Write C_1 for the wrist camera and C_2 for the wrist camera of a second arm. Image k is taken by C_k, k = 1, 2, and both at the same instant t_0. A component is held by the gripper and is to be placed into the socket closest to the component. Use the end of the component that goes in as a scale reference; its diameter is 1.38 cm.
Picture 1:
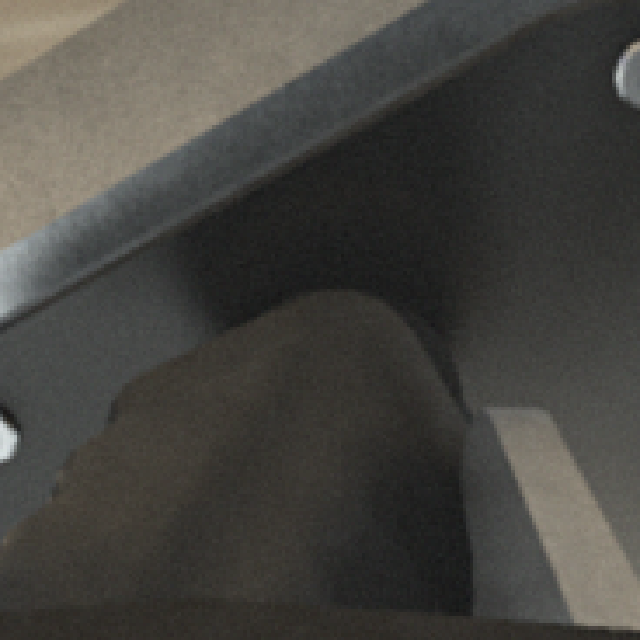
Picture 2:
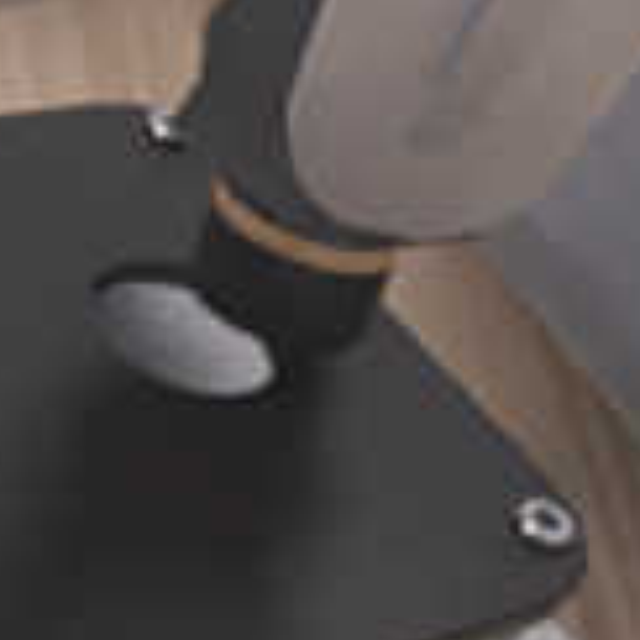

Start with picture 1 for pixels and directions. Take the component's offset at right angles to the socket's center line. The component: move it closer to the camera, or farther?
Farther

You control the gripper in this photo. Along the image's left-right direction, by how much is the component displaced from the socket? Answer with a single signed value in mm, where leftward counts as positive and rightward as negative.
+1.4 mm

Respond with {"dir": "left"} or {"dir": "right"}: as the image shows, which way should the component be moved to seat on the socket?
{"dir": "right"}

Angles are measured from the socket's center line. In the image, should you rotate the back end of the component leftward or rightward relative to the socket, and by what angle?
Rightward, 10°
